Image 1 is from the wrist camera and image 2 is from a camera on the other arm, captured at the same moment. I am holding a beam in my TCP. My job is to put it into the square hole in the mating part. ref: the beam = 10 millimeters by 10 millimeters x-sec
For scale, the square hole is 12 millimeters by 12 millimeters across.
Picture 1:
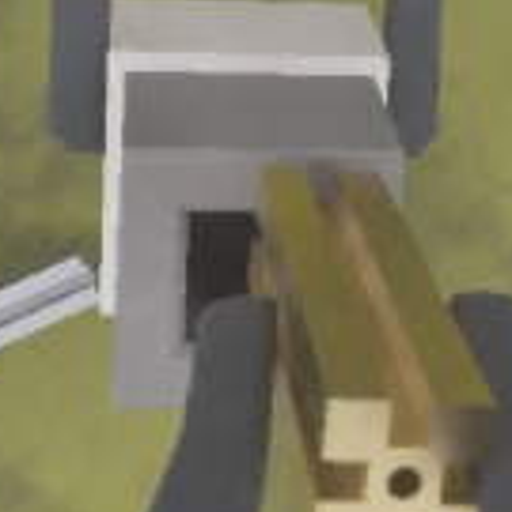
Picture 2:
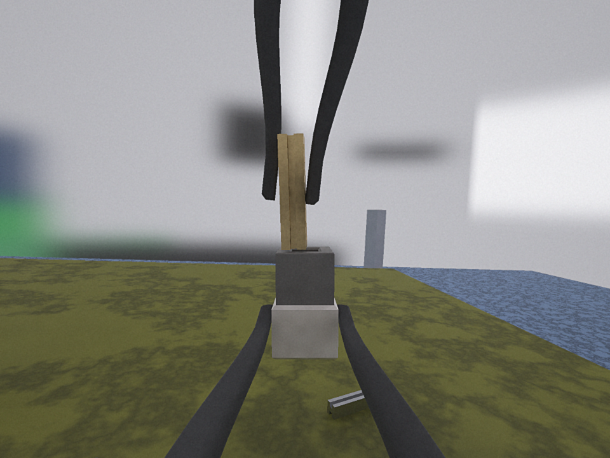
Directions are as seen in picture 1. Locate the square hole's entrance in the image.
(257, 282)

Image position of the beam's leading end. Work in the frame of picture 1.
(313, 226)

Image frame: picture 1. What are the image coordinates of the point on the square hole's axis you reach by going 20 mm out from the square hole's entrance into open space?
(274, 395)

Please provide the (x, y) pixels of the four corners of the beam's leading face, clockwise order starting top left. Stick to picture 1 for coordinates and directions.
(259, 165), (379, 172), (366, 286), (247, 281)

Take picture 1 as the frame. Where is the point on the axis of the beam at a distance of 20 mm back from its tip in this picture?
(346, 318)

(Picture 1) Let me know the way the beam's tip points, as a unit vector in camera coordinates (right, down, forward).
[-0.15, -0.14, 0.98]

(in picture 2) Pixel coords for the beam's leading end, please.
(294, 247)

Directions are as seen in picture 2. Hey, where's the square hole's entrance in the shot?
(305, 249)

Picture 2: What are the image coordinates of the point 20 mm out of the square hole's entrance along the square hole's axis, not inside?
(305, 203)

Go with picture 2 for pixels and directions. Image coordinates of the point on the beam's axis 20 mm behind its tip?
(293, 199)

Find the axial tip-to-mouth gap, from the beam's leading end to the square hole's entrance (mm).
1.5 mm

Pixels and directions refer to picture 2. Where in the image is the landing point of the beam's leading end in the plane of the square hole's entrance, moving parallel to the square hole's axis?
(294, 251)

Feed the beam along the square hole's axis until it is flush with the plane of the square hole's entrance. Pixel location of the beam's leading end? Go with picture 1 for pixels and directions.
(311, 219)

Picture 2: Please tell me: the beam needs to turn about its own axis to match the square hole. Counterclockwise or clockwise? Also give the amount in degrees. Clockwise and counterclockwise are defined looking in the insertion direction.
Counterclockwise, 3°

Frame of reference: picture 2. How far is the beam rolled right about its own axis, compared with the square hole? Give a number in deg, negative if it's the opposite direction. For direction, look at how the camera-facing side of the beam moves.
-3

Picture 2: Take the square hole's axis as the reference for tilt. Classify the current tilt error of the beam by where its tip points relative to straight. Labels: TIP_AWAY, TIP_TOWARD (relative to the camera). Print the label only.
TIP_AWAY

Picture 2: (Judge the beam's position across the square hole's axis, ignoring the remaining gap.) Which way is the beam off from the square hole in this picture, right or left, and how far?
Left, 4.3 mm

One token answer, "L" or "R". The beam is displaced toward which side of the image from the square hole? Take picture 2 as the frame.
L

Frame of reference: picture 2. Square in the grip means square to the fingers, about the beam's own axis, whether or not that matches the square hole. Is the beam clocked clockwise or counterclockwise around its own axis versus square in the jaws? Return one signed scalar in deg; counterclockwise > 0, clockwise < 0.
-7

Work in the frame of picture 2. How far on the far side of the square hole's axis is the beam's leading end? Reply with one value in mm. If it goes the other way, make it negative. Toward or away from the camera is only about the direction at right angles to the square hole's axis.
-5.6
